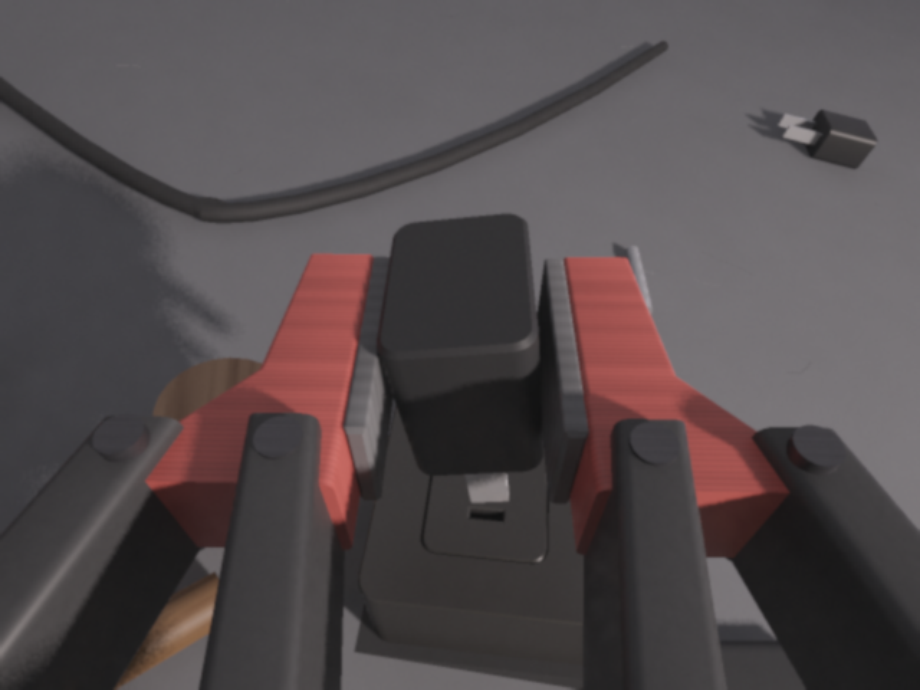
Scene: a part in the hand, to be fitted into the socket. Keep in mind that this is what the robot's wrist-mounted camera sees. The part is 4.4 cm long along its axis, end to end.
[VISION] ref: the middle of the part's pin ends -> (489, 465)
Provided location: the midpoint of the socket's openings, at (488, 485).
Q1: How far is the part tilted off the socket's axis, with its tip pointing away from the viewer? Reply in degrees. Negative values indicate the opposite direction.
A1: -0.1
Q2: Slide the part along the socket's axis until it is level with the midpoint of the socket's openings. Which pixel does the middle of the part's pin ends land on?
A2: (485, 519)
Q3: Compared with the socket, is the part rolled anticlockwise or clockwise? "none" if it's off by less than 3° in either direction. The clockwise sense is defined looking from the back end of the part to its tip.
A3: anticlockwise
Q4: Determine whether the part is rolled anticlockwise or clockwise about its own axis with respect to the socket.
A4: anticlockwise
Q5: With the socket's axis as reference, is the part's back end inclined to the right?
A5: no
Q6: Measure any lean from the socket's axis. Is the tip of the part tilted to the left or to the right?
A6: The tip is tilted to the right.
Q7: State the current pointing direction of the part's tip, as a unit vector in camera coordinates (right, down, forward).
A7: [0.13, 0.67, 0.73]
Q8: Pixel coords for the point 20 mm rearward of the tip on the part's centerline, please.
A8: (477, 396)
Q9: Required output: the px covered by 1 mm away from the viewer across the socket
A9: 4.3
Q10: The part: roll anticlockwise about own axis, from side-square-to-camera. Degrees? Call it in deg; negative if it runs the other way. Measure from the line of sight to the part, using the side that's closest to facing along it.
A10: -7.6
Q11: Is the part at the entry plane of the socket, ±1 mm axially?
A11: no
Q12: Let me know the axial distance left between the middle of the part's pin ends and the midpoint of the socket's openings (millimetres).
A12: 21.0
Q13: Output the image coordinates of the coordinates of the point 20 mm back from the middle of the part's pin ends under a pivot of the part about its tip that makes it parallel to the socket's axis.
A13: (495, 397)
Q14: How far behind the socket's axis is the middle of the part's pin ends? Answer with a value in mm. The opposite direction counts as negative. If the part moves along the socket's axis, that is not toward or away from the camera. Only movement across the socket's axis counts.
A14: -7.5
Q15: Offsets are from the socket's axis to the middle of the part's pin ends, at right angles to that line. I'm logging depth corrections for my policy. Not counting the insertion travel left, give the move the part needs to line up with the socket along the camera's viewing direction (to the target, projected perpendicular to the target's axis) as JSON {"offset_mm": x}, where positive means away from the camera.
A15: {"offset_mm": 7.5}
